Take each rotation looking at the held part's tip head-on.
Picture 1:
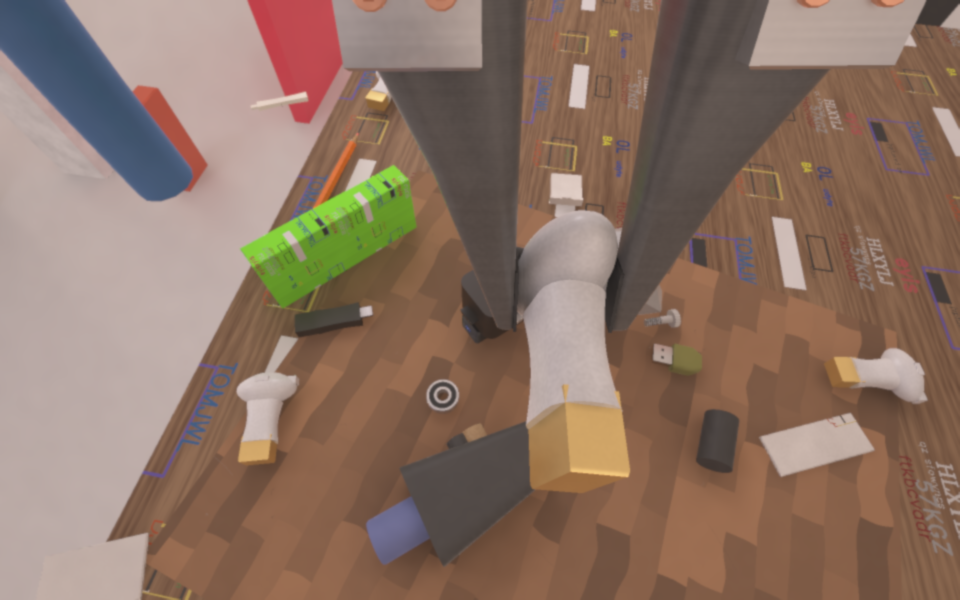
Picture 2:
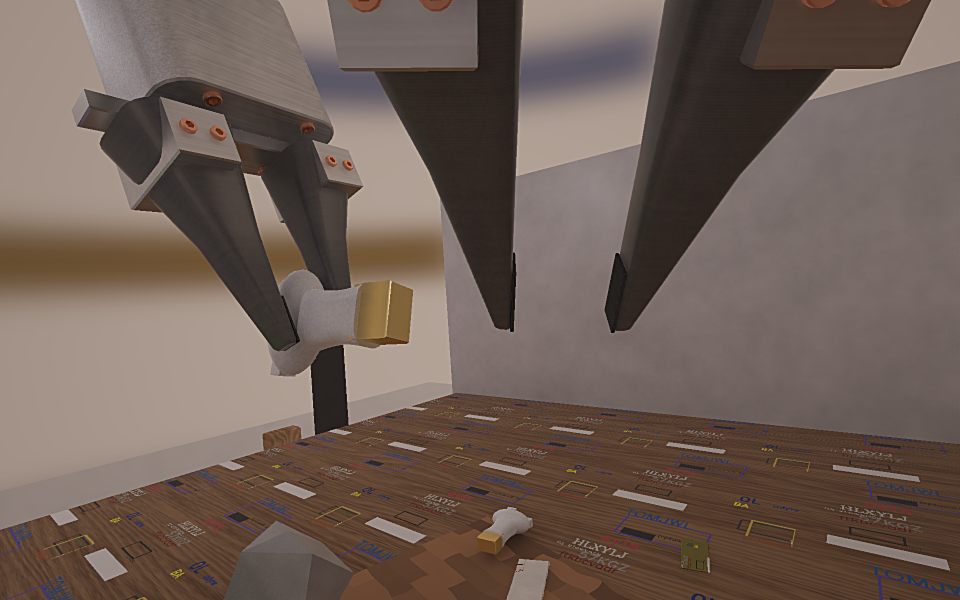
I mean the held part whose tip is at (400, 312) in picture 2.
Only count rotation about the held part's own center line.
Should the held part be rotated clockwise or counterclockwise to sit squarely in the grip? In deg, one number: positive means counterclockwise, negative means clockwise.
17

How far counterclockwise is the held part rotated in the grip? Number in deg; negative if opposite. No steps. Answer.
-17
